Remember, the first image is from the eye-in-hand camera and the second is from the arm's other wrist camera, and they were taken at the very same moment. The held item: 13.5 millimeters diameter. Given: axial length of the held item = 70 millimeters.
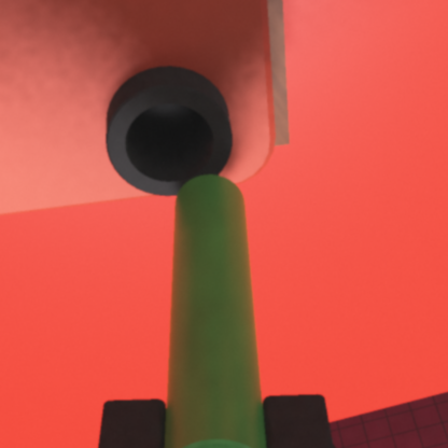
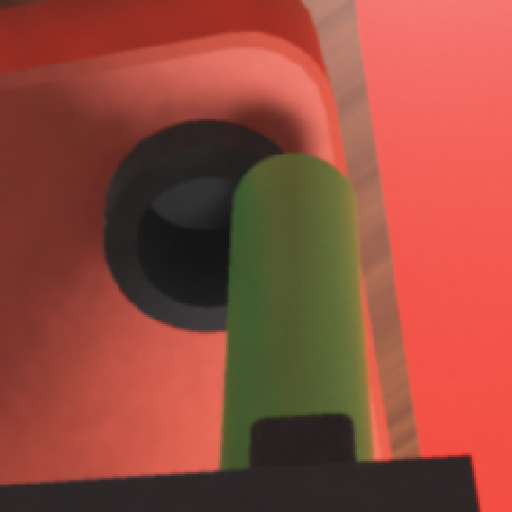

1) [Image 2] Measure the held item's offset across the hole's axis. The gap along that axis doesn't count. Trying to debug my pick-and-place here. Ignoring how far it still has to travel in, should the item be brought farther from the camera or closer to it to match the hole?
Farther

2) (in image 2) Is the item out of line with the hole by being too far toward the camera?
Yes

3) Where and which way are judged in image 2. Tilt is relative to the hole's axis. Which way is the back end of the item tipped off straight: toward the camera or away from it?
The back end is tipped away from the camera.

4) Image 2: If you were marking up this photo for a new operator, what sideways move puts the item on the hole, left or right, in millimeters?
Left, 10.1 mm

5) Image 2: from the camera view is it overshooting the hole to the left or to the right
to the right

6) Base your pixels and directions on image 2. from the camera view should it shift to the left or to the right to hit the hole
to the left

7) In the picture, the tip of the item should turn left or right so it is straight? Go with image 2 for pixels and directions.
left

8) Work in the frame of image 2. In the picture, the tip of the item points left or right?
right
